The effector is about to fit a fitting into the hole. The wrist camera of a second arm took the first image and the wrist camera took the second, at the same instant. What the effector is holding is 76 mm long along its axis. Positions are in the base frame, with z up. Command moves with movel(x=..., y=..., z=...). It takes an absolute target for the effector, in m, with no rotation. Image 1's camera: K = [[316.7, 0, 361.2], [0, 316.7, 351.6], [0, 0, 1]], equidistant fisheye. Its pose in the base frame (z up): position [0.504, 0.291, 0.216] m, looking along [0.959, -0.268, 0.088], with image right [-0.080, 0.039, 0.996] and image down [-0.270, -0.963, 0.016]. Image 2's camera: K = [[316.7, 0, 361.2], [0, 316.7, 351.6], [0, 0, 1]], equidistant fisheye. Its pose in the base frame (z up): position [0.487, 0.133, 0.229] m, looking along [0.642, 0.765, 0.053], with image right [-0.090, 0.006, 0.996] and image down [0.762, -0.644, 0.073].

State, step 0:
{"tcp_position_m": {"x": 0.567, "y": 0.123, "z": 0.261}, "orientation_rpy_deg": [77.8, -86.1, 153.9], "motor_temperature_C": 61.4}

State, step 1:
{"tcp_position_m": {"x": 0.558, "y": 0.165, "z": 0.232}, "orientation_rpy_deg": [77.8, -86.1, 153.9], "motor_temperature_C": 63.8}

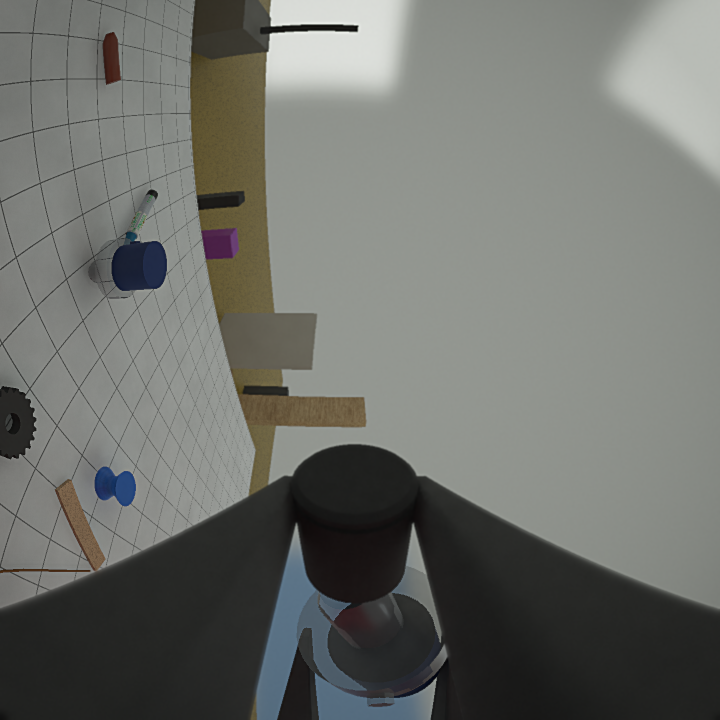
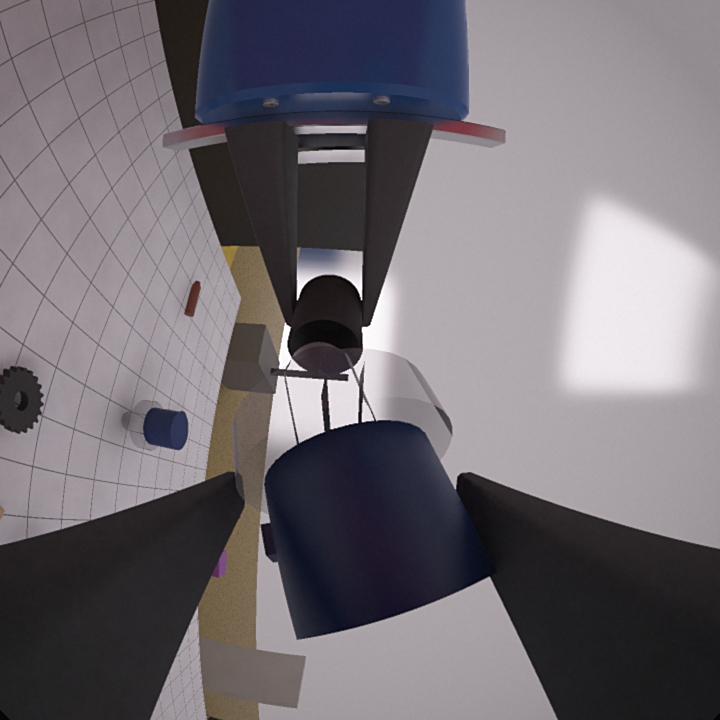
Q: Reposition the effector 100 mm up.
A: movel(x=0.558, y=0.165, z=0.332)
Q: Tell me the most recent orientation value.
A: [77.8, -86.1, 153.9]
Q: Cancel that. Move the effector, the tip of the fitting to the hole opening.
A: movel(x=0.560, y=0.175, z=0.234)
